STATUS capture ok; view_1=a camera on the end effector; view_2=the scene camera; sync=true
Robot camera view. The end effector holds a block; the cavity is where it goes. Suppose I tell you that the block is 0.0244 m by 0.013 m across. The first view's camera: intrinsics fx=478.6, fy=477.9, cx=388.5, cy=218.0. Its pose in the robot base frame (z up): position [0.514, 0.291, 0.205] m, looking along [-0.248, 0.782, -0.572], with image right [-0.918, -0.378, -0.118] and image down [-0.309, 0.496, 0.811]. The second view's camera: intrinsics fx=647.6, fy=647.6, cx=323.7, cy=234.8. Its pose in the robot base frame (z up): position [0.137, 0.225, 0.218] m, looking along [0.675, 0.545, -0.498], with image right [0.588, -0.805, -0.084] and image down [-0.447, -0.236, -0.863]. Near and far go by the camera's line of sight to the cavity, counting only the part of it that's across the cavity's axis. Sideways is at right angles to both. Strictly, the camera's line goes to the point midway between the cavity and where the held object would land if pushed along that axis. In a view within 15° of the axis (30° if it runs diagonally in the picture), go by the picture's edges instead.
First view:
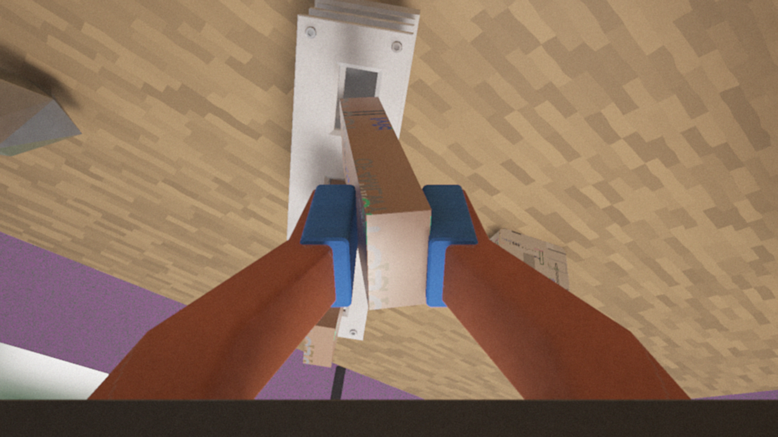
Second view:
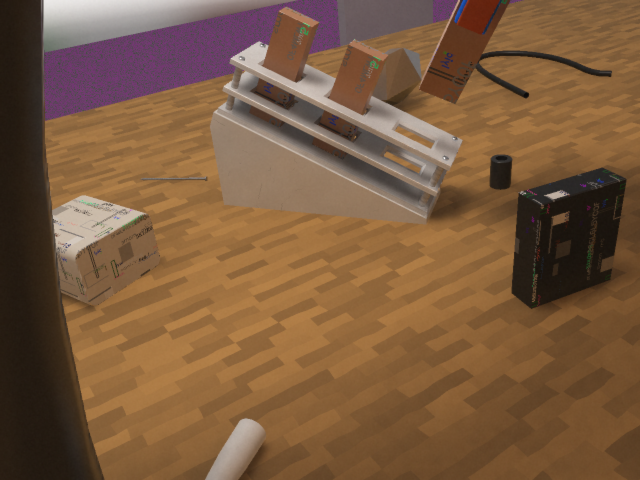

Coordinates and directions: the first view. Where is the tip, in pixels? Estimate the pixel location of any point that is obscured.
[360, 132]

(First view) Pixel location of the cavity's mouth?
[354, 103]

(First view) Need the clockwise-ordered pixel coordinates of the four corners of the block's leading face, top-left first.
[339, 98], [378, 96], [379, 163], [342, 166]

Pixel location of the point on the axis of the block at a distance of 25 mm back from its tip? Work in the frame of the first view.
[368, 162]

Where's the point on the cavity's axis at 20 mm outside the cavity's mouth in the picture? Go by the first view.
[347, 118]

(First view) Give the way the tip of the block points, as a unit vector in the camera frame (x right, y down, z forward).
[-0.16, -0.51, 0.85]

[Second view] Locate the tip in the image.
[438, 91]

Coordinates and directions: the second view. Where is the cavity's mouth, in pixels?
[415, 134]

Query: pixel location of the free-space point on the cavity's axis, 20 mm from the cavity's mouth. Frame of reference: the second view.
[428, 108]

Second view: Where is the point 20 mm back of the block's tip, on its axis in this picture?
[451, 65]

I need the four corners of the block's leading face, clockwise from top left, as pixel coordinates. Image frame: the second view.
[422, 78], [458, 92], [455, 104], [418, 89]

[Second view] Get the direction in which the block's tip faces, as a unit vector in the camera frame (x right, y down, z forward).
[-0.25, 0.61, 0.75]

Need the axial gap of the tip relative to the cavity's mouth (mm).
35.9 mm

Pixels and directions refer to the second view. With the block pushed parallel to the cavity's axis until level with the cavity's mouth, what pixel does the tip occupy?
[415, 138]

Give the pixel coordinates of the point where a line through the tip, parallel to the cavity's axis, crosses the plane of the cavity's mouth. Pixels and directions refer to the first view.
[370, 102]

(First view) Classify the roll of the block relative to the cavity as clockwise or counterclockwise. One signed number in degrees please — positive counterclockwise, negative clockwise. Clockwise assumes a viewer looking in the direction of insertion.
+9

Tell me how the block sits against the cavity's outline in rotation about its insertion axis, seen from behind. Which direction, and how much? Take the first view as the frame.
Counterclockwise, 9 degrees

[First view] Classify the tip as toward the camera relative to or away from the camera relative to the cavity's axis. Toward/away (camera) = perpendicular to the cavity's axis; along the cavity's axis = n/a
Toward

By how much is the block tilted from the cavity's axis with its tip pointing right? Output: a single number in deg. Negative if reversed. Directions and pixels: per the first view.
-12

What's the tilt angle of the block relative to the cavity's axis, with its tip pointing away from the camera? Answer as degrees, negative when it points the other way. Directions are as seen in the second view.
+13

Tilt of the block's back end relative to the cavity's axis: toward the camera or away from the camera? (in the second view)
Toward

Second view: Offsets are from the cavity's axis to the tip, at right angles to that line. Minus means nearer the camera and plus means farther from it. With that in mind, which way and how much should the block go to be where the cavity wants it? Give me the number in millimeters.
+6.3 mm

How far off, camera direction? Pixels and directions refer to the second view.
6.3 mm too close to the camera.
